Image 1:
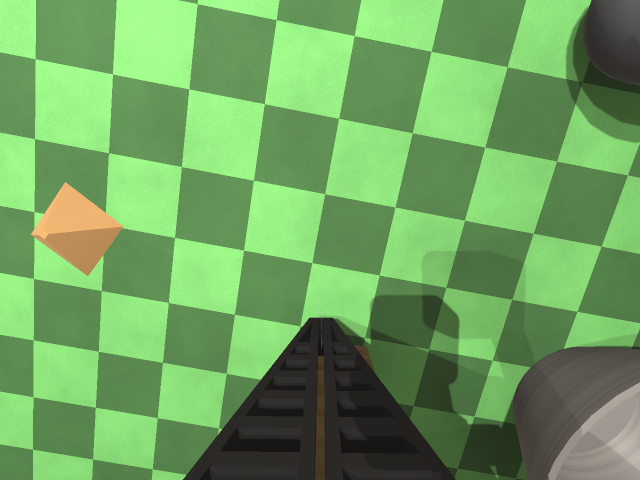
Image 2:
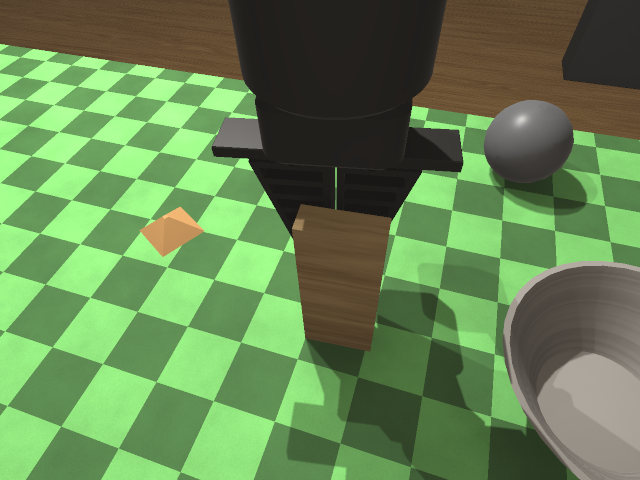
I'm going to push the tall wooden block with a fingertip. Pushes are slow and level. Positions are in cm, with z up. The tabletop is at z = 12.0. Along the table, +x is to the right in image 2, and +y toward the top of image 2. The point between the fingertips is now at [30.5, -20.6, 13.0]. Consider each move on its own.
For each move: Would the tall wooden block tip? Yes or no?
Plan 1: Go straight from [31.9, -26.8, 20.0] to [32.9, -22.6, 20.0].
Yes
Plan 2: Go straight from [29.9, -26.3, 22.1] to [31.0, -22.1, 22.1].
Yes
